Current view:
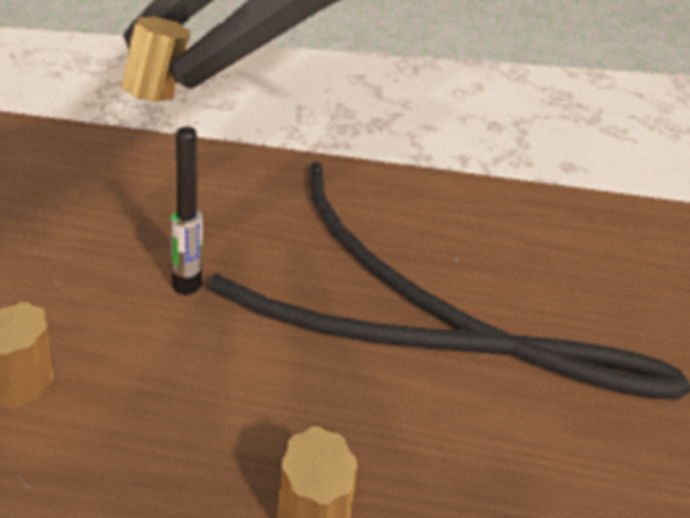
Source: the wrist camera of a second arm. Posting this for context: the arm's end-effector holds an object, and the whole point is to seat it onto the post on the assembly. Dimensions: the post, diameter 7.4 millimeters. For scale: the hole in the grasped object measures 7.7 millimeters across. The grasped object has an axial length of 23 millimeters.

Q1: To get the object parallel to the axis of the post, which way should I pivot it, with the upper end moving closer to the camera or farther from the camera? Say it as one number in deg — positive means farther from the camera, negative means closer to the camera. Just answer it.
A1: -5
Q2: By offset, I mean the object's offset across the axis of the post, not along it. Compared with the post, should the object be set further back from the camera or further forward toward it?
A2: Further forward
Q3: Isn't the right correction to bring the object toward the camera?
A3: Yes
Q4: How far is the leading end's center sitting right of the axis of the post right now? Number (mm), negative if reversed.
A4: -12.8
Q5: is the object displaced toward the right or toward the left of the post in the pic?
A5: toward the left
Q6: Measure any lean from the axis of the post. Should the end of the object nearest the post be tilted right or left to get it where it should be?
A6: right
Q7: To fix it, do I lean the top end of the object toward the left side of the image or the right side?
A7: Left side
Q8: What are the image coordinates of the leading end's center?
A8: (147, 89)
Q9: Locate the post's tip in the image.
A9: (186, 130)
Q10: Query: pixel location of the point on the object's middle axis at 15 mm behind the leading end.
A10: (158, 49)
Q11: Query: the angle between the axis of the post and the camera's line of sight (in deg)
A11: 58
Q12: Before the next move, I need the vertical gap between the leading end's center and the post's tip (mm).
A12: 13.7
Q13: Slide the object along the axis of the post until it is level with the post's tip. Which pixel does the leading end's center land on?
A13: (148, 124)
